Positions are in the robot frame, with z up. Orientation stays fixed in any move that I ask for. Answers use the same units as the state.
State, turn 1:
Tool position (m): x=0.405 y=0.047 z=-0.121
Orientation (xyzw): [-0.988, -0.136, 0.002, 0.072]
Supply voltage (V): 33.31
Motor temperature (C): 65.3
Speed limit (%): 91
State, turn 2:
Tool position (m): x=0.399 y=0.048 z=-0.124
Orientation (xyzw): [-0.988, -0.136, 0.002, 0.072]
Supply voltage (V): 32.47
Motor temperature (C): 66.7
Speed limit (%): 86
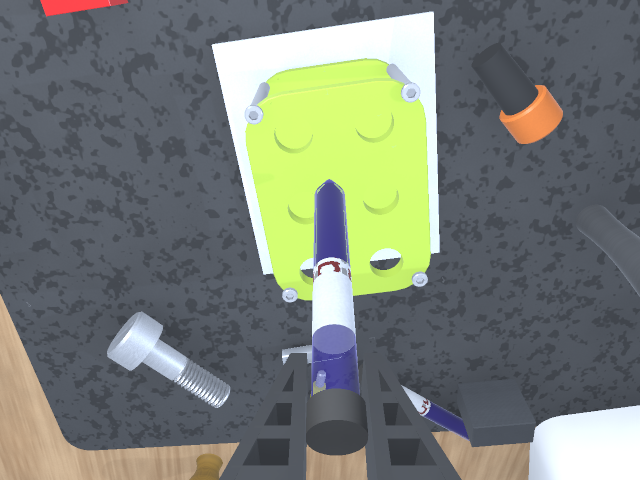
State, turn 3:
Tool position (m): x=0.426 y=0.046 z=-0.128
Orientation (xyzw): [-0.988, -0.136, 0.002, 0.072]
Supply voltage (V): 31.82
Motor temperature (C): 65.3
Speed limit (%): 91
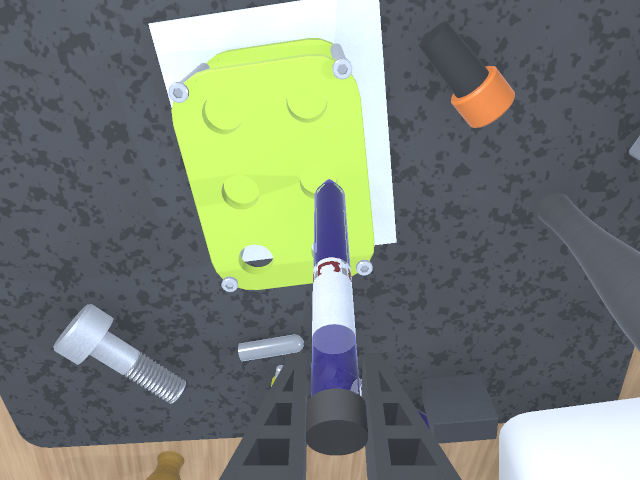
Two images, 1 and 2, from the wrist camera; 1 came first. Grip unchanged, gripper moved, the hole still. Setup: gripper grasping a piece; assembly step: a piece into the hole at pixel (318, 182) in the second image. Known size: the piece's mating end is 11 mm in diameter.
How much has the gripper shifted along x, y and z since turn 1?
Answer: x=0.021 y=-0.001 z=-0.007
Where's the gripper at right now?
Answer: x=0.426 y=0.046 z=-0.128
